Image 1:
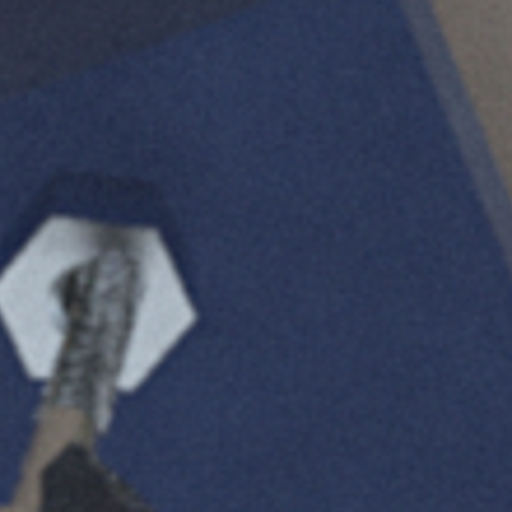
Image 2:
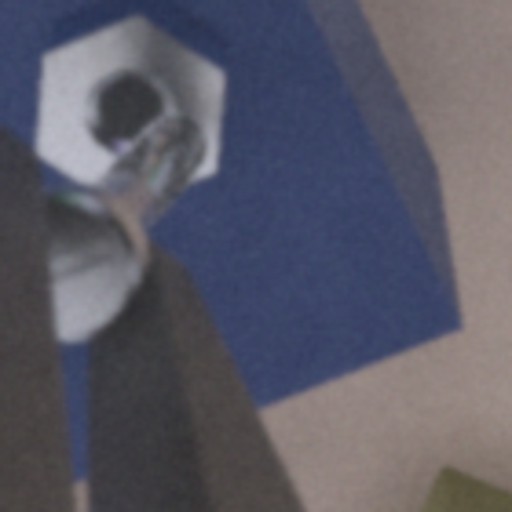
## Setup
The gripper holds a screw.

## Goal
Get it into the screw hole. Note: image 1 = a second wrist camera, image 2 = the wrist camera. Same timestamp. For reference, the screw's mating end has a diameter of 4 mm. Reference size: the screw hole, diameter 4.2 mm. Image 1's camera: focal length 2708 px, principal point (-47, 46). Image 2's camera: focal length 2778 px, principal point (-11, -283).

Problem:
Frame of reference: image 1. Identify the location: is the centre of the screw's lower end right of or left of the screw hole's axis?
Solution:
Right

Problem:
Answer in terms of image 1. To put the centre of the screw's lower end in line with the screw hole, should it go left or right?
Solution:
Left

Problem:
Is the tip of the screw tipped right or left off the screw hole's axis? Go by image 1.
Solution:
Right

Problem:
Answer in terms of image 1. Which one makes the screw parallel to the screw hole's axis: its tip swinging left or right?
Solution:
Left

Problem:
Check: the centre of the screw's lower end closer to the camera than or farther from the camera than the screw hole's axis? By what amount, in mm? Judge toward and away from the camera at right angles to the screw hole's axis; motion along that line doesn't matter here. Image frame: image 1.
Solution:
Closer, 2.9 mm

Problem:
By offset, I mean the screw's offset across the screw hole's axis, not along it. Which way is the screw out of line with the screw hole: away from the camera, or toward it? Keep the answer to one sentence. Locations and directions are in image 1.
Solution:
It is out of line toward the camera.

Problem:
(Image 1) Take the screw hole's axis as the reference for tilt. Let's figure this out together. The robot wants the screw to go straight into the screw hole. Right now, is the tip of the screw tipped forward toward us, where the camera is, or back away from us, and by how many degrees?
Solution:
Forward toward us, 9 degrees.

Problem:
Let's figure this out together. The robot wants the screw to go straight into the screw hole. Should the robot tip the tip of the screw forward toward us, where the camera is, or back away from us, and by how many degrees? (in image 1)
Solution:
Back away from us, 9 degrees.
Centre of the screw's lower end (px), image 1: (116, 273)
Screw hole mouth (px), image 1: (92, 304)
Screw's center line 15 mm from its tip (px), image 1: (71, 423)
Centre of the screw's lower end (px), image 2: (176, 145)
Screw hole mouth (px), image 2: (130, 113)
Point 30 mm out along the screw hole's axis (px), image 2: (98, 310)
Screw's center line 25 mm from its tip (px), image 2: (84, 244)
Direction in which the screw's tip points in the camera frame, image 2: [0.26, -0.06, 0.97]
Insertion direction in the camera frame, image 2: [0.10, -0.19, 0.98]
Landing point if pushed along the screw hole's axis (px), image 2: (177, 136)
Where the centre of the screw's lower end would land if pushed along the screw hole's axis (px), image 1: (117, 262)
